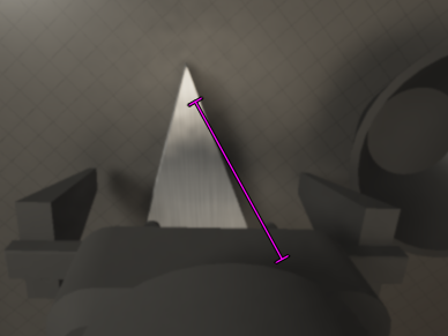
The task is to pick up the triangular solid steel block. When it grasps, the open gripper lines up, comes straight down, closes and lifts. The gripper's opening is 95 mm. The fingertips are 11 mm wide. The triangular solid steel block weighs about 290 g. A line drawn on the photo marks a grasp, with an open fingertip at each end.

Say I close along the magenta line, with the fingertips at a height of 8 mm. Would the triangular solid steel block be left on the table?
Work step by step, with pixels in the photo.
Open fingertips: (195, 101) and (282, 259)
Way in: a finger hits the triangular solid steel block at (198, 99).
Answer: Yes.
